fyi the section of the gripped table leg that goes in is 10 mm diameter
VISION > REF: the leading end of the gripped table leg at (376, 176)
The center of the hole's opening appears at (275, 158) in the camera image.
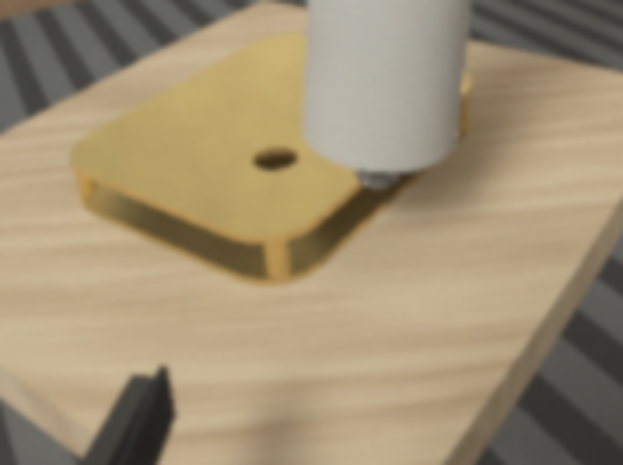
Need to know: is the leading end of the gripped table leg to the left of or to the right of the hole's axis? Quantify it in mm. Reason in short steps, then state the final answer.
Tip at (376, 176), hole at (275, 158)
Gap along the axis ≈ 3.2 mm
Pushed straight in, it lands at (377, 188)
Its miss has a component of 99.2 px to the right
Scale that way ≈ 4.3 px/mm
Offset = 99.2 / 4.3 = 23.1 mm
Answer: 23.1 mm right

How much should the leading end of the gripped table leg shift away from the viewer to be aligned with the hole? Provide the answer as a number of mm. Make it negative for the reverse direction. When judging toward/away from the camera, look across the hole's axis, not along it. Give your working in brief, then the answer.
Tip at (376, 176), hole at (275, 158)
Gap along the axis ≈ 3.2 mm
Pushed straight in, it lands at (377, 188)
Its miss has a component of 37.6 px toward the viewer
Scale that way ≈ 2.23 px/mm
Offset = 37.6 / 2.23 = 16.9 mm
Answer: +16.9

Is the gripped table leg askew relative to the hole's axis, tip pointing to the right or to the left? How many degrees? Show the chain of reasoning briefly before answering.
Tip at (376, 176)
30 mm back along its center line: (385, 53)
If it were straight, that would be at (371, 51)
The difference has a component of 14.3 px to the right
At about 4.86 px/mm, that's 14.3 / 4.86 = 2.9 mm
Its top leans asin(2.9 / 30) = 6° that way, so its tip points to the left
Answer: 6° left
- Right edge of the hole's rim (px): (298, 156)
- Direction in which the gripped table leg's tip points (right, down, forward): [-0.08, 0.87, 0.48]
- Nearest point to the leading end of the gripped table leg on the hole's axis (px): (273, 147)
